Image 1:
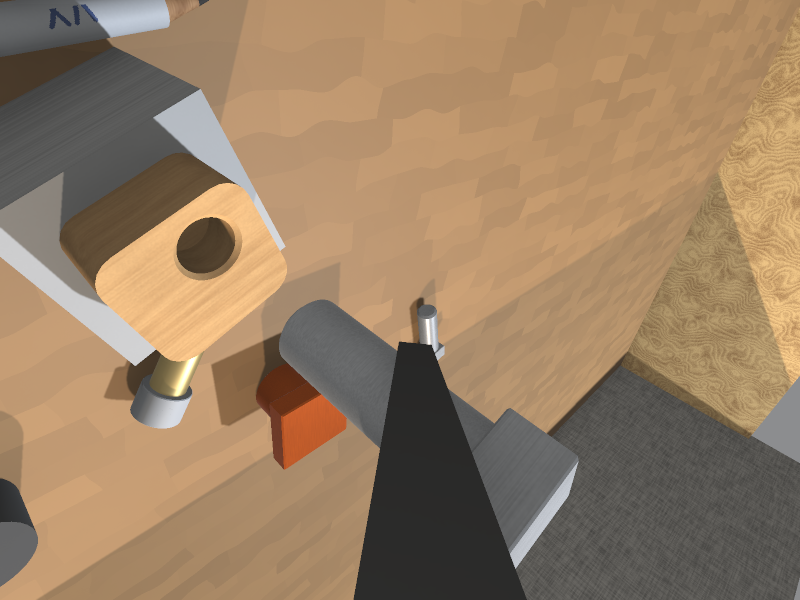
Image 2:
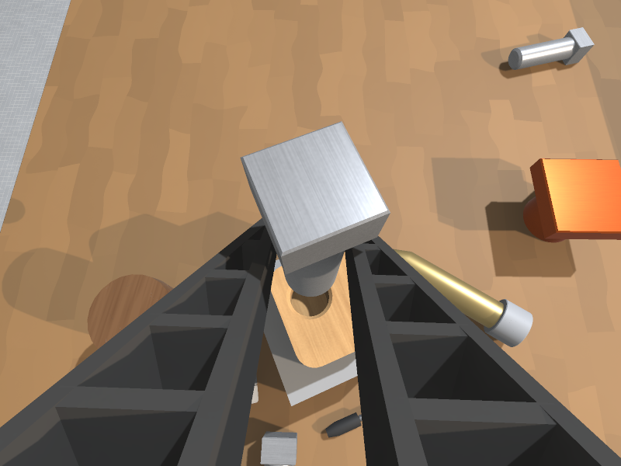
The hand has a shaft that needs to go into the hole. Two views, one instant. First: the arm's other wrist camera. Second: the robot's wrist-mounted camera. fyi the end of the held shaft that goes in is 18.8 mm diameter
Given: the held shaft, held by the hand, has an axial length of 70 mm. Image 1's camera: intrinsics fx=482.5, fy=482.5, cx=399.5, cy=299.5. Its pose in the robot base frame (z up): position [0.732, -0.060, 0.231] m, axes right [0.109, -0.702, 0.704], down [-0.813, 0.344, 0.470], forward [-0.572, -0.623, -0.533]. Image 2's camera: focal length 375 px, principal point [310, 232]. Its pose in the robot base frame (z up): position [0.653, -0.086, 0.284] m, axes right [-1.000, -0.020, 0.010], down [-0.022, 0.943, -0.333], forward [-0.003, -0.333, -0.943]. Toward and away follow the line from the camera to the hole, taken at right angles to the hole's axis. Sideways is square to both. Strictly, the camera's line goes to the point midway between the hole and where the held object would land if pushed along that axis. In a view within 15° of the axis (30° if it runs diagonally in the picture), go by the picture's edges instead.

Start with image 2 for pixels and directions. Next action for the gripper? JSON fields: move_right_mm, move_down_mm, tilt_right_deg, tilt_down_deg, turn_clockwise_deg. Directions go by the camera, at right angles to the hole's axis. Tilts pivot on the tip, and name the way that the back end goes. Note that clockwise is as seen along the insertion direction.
{"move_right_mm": 0.0, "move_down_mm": 0.1, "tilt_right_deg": 0, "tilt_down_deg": 0, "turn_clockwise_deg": 0}
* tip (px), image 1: [305, 328]
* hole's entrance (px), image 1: [209, 248]
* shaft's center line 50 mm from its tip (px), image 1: [454, 452]
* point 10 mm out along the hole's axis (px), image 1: [225, 261]
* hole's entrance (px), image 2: [309, 296]
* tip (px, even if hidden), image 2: [310, 271]
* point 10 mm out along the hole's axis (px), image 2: [309, 292]
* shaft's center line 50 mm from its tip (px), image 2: [312, 222]
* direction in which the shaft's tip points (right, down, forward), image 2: [-0.01, 0.33, 0.94]
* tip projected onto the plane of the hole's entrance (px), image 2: [309, 295]
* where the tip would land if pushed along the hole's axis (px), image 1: [209, 248]
